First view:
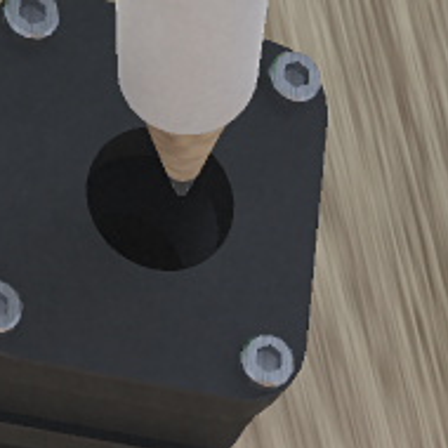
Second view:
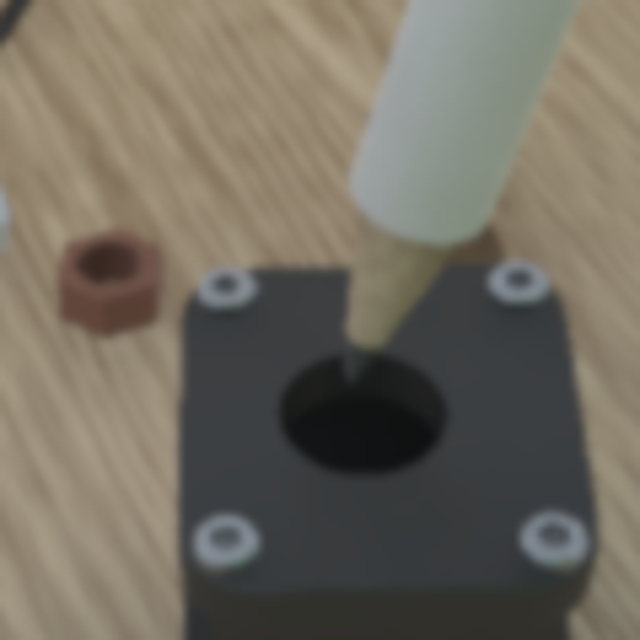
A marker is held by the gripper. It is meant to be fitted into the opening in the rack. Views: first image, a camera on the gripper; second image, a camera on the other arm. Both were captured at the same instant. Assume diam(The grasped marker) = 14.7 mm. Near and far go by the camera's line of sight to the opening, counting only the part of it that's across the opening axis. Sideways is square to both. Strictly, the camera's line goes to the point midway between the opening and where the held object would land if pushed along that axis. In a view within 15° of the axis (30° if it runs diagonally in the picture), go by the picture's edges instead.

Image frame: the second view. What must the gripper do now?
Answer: Tilt the marker's back end 13° to the left and 3° nearer to the camera, pivoting on its leading end. Then guide it straight in.
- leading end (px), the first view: [181, 190]
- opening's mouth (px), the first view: [160, 198]
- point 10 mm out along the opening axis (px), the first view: [181, 159]
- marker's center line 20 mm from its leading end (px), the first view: [185, 103]
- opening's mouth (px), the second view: [362, 412]
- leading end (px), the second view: [350, 375]
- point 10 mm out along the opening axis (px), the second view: [366, 351]
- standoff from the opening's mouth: 0.0050 m
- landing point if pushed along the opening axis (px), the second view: [349, 405]
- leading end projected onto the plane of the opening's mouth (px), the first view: [171, 208]
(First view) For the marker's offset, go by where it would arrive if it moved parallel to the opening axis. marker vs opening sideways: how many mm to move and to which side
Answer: 1.7 mm, left
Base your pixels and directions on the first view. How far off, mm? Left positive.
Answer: -1.7 mm
